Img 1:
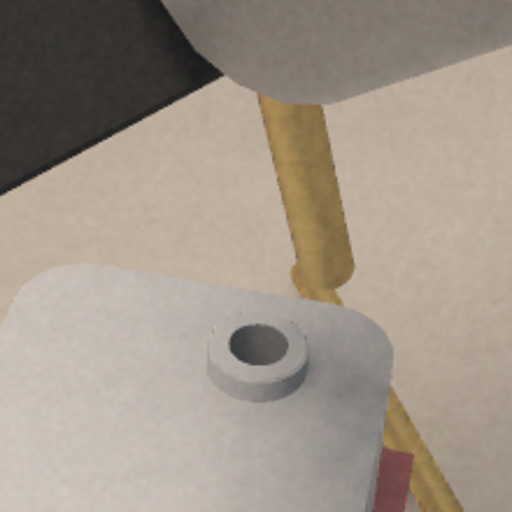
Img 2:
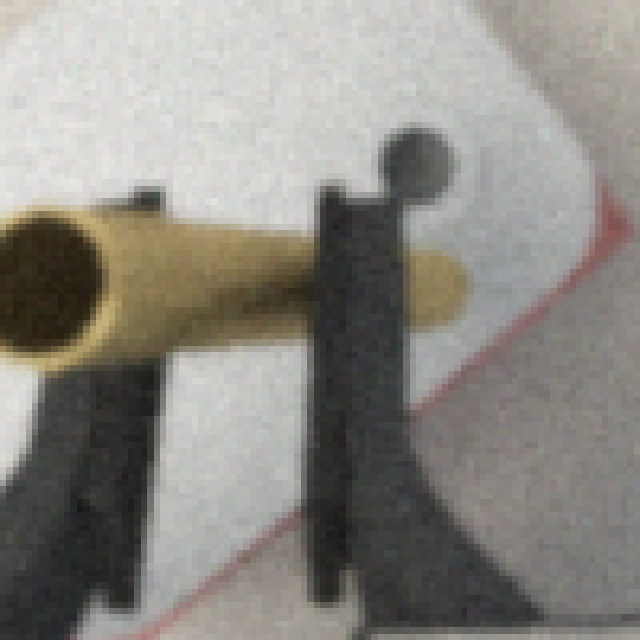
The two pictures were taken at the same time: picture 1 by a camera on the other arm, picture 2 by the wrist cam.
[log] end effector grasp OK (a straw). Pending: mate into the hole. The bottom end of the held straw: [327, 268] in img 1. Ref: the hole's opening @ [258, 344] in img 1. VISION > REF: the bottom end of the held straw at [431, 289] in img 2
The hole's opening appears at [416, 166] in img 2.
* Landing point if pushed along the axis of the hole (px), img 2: [414, 284]
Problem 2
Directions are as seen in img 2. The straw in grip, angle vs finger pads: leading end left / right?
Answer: Right
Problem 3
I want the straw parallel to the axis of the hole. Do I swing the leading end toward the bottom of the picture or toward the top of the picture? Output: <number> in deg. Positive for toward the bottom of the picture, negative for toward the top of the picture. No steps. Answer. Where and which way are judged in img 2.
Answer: -1
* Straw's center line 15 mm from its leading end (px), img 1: [309, 190]
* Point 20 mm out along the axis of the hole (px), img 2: [431, 155]
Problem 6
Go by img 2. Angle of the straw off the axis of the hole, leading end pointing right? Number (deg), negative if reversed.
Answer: 15
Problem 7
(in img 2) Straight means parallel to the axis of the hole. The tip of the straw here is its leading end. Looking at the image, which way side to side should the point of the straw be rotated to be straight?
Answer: Left
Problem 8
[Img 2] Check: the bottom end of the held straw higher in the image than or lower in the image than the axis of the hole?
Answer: Lower
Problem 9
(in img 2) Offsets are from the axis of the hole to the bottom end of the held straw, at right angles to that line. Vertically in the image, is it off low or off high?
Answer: Low
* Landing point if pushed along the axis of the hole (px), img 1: [314, 393]
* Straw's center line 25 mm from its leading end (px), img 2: [366, 288]
